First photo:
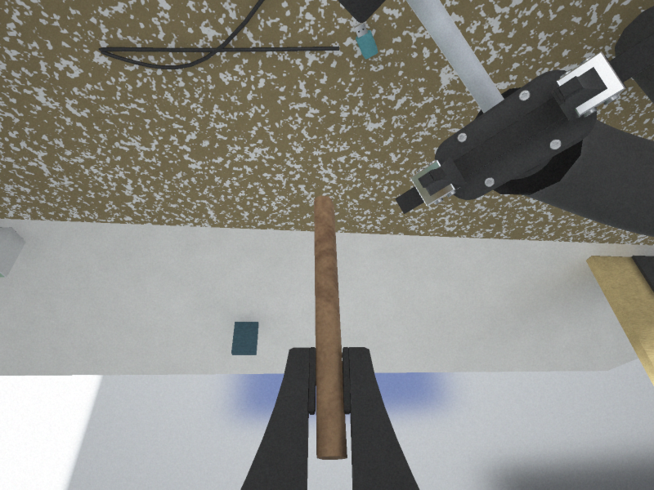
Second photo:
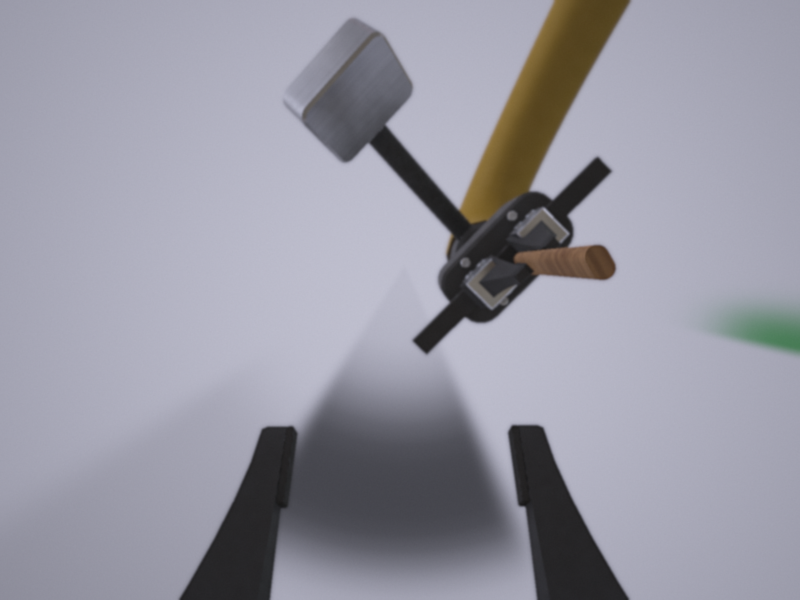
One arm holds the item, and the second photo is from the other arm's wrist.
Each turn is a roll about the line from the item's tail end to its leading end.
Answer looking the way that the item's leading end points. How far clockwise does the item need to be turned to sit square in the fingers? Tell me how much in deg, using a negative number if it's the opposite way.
14.1
